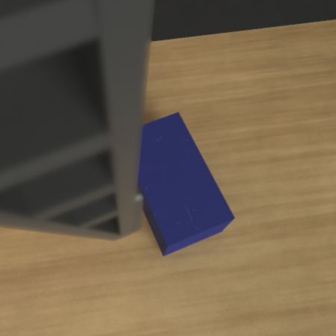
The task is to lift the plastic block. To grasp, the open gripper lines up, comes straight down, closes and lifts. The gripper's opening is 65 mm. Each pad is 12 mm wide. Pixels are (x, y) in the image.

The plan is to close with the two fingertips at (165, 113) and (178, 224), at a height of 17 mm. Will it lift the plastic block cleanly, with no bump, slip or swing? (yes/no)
no
